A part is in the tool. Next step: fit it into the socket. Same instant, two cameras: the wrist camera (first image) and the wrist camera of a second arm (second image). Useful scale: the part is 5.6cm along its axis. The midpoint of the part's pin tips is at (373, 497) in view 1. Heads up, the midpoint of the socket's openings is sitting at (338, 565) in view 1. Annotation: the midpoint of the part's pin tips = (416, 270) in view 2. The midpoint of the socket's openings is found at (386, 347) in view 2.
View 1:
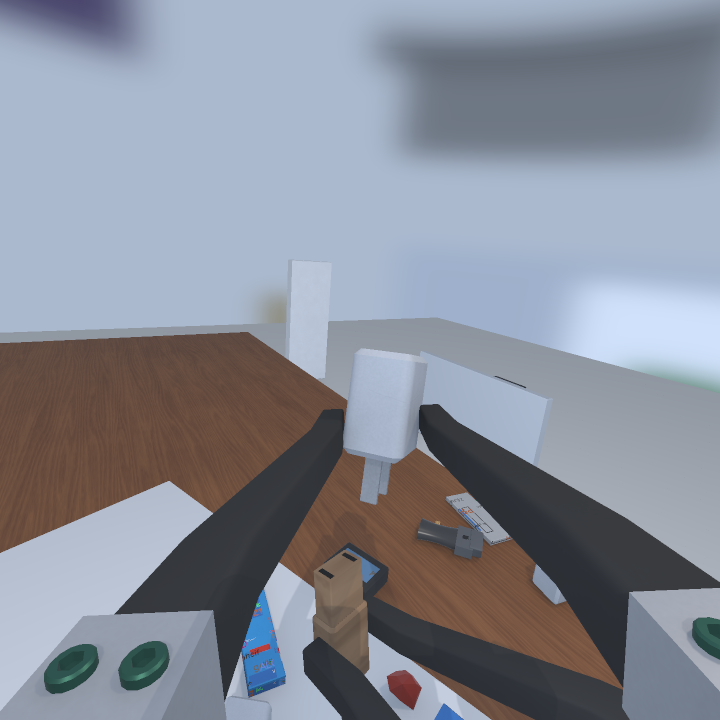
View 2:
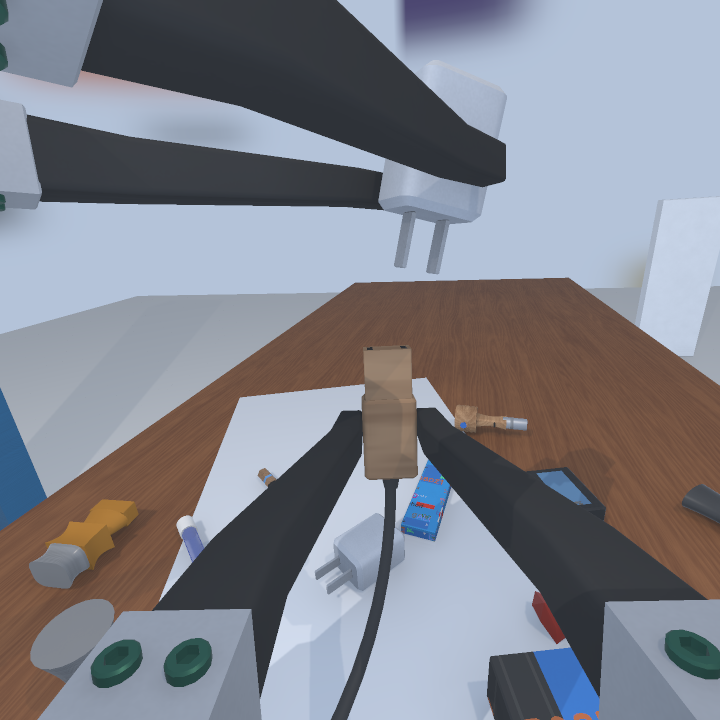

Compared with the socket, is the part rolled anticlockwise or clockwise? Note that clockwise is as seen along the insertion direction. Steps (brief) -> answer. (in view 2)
Across its tip, its midline runs from (397, 267) to (434, 274)
Matched to the socket, that would run from (395, 267) to (436, 274)
So it's rolled about 21° anticlockwise
Final answer: anticlockwise
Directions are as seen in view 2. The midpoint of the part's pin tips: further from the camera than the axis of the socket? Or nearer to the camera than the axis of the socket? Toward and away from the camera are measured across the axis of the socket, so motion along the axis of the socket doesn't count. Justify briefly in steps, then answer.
View 2: tip at (416, 270), socket at (386, 347)
View 1: tip at (373, 497), socket at (338, 565)
Let g be the gap along the axis, d the offset away from view 2's camera, and s the offset to the right in view 2
s ≈ 11.2 mm
In view 2 it looks 25.7 mm out along the axis: 0.99 g + 0.15 d - 0.01 s = 25.7
In view 1 it looks 14.9 mm across the axis (right is positive): -0.6 d + 0.8 s = 14.9
Solving: g = 27.6 mm, d = -9.9 mm
Final answer: nearer
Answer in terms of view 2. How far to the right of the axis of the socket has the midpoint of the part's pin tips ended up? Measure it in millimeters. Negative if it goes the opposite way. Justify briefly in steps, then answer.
Tip at (416, 270), socket at (386, 347)
Gap along the axis ≈ 27.5 mm
Pushed straight in, it lands at (417, 351)
Its miss has a component of 31.0 px to the right
Scale that way ≈ 2.77 px/mm
Offset = 31.0 / 2.77 = 11.2 mm
Final answer: 11.2
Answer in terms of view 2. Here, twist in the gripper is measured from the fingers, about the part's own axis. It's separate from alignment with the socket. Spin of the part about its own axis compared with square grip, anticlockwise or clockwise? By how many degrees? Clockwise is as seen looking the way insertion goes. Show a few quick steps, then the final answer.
Across its tip, its midline runs from (397, 267) to (434, 274)
Square in the fingers, that would run from (402, 267) to (429, 273)
So it's rolled about 20° clockwise
Final answer: clockwise, 20°
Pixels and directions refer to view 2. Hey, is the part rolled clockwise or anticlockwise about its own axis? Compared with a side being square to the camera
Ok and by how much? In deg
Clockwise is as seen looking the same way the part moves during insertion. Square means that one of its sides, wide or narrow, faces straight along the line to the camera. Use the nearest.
anticlockwise, 29°
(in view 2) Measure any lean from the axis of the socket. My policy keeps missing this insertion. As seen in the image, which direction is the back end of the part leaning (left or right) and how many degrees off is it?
Right, 12 degrees
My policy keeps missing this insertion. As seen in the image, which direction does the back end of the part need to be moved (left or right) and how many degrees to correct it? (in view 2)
Left, 12 degrees
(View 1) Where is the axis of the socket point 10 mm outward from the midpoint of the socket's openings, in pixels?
(337, 541)
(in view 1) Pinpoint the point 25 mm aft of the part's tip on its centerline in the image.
(382, 433)
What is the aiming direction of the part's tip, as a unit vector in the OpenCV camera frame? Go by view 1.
[-0.13, 0.99, 0.01]
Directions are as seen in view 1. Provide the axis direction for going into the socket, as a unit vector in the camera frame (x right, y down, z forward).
[0.04, 0.99, 0.14]
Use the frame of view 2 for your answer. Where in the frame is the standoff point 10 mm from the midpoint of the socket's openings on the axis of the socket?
(385, 321)
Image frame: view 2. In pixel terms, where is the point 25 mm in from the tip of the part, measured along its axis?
(431, 192)
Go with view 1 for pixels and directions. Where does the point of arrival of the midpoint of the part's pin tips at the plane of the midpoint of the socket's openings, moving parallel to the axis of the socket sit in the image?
(376, 563)
